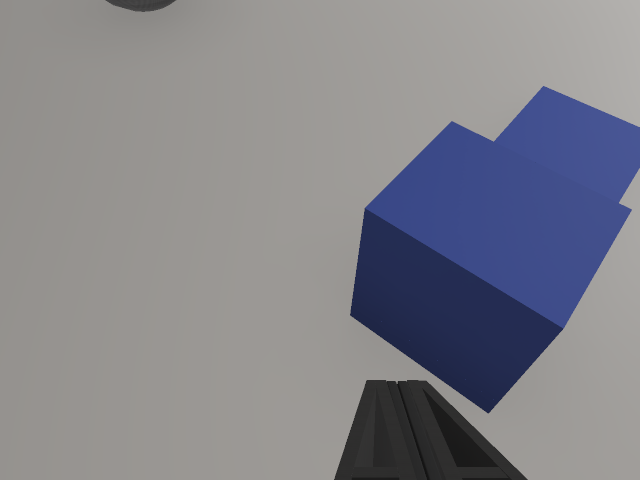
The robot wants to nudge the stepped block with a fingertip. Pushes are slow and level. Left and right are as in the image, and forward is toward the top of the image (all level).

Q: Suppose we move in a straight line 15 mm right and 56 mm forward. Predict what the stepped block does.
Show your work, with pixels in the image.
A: The push goes from (394, 421) to (434, 205).
In the image, it goes mostly up.
The center of mass is at (497, 238). Projected to the push's height, it's at (528, 178).
The push's line passes left of the center of mass.
Pushing up, left of the center of mass, turns it clockwise.
Answer: It slides, and turns clockwise by about 10° (seen from above).

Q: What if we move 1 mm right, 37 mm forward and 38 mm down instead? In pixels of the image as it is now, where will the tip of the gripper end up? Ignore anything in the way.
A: (370, 334)

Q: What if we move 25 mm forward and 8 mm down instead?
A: (380, 324)
